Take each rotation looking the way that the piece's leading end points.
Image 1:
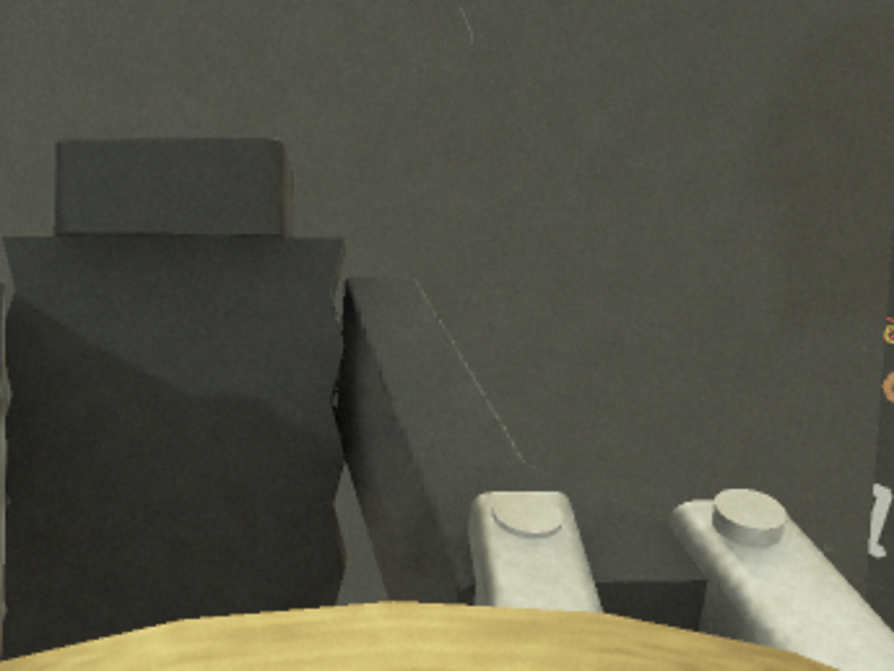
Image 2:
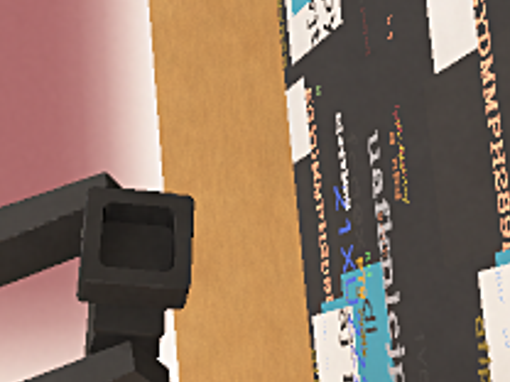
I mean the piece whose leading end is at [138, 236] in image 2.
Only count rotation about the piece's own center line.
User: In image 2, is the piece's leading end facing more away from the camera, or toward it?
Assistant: toward
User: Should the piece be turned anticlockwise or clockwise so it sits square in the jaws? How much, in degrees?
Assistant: clockwise, 11°
